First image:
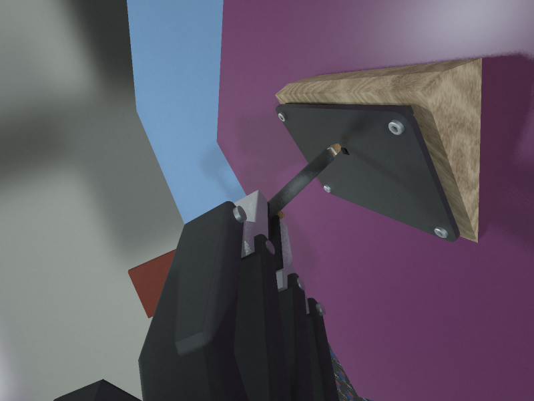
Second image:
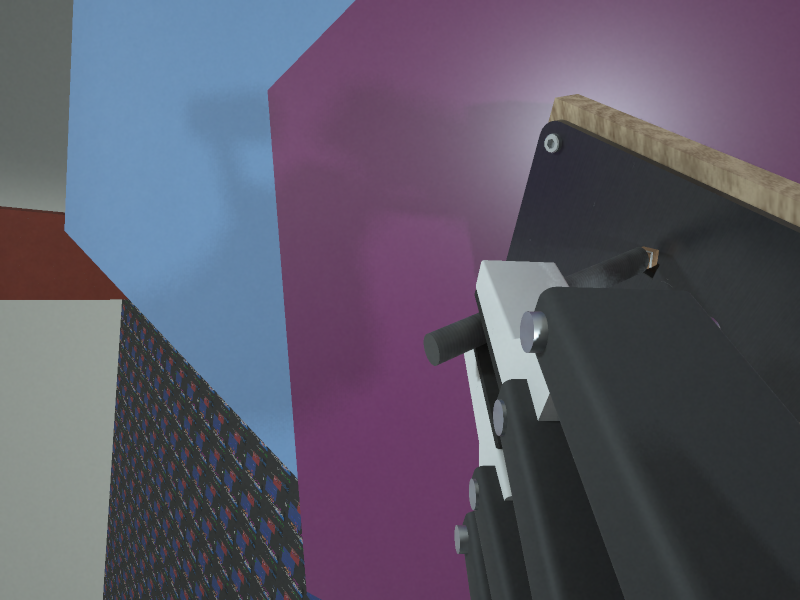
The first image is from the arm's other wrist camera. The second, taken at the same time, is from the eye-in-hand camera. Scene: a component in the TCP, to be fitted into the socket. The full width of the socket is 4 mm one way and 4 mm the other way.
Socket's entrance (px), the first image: x=344, y=151
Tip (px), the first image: x=338, y=145
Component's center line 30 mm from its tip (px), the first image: x=287, y=193
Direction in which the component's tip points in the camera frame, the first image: [0.72, -0.67, 0.16]
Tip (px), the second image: x=654, y=253
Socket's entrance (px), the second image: x=648, y=267
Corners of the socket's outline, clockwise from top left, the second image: x=644, y=256, x=658, y=264, x=651, y=278, x=637, y=269
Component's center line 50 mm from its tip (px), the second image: x=491, y=324
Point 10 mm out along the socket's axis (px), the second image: x=621, y=279
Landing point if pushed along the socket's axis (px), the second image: x=658, y=252
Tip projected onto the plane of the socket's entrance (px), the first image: x=340, y=143
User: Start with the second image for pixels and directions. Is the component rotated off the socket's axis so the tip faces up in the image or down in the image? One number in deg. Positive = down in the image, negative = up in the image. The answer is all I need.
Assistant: 0.0
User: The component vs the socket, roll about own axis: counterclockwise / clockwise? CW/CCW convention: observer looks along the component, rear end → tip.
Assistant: Counterclockwise
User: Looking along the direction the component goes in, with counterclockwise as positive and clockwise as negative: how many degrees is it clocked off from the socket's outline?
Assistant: 18.4°
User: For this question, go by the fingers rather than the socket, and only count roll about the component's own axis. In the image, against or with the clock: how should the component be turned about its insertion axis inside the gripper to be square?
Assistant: with the clock
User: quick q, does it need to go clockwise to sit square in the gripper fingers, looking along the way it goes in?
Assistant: yes
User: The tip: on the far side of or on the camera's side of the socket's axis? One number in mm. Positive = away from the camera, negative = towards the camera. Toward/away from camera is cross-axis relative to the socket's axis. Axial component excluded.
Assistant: -4.1
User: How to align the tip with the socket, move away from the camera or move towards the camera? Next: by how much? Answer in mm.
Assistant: Away, 4.1 mm
